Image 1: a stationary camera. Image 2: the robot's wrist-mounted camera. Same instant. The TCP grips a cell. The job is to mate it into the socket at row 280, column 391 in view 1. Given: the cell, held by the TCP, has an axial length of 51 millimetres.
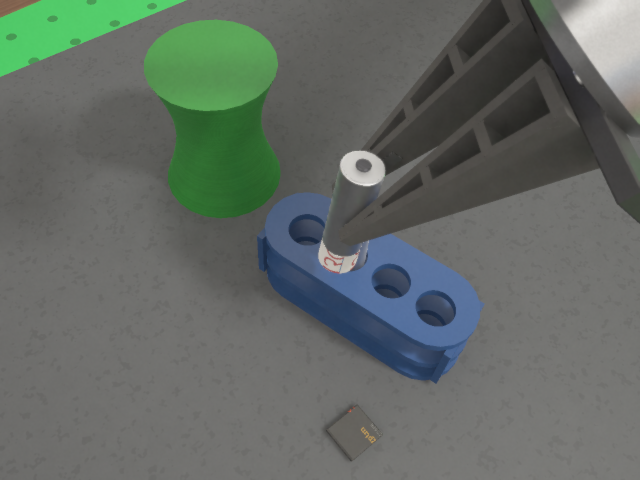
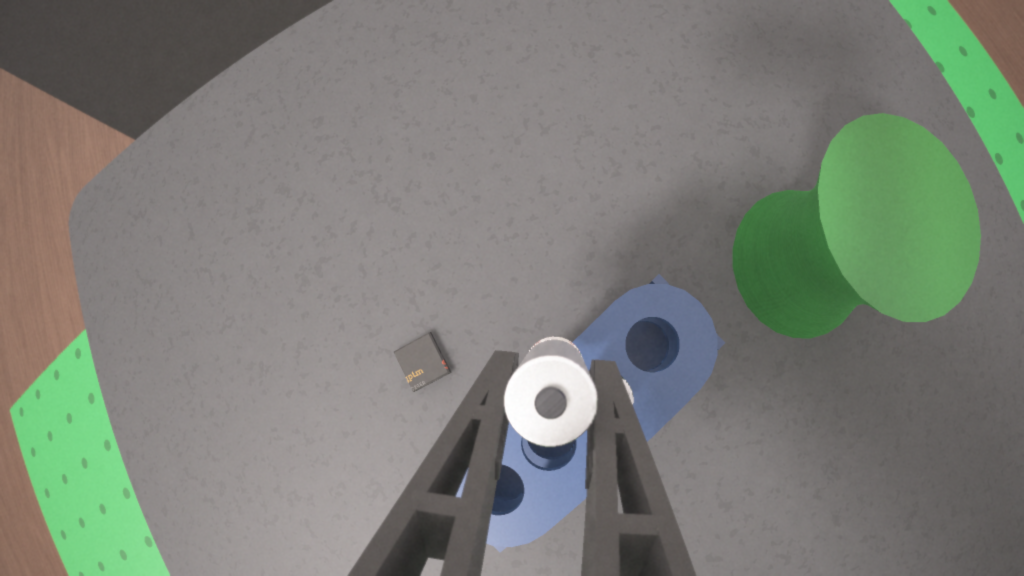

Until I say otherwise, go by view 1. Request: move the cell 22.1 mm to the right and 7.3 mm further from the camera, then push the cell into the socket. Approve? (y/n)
No. Swing the cell's rear end 4° to the left and 4° nearer to the camera, pivoting on its tip. Then make that move, and slide it straight in.
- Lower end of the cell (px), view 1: [337, 257]
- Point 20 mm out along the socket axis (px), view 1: [398, 254]
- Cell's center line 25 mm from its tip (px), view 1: [349, 216]
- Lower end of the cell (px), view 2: [554, 365]
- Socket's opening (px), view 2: [548, 444]
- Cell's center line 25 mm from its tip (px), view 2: [552, 379]
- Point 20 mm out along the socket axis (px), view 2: [544, 457]
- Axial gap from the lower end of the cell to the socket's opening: 20.3 mm
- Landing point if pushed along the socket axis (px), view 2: [556, 364]
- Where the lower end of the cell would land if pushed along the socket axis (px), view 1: [333, 284]
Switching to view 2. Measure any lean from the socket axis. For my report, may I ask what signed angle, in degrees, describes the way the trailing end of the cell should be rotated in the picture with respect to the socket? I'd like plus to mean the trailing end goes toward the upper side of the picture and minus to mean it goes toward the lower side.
+6°
